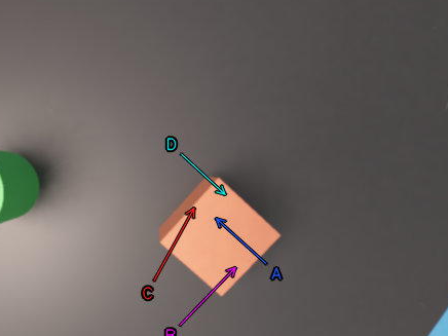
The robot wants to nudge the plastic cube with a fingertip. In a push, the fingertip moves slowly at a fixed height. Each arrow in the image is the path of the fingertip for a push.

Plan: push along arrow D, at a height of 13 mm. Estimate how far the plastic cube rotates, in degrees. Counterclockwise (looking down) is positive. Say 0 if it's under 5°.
-30
